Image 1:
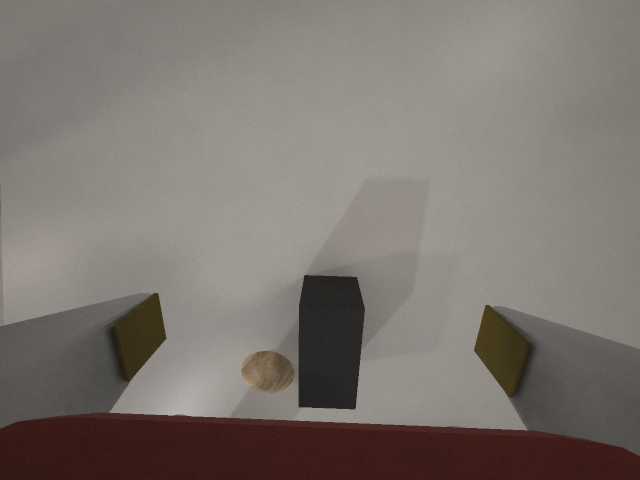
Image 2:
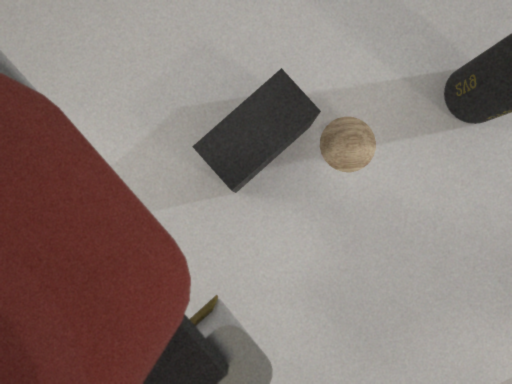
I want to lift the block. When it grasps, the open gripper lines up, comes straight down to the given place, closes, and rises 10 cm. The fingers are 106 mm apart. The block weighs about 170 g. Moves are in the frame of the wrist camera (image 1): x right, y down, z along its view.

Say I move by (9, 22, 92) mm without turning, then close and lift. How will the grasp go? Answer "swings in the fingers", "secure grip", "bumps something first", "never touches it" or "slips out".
secure grip
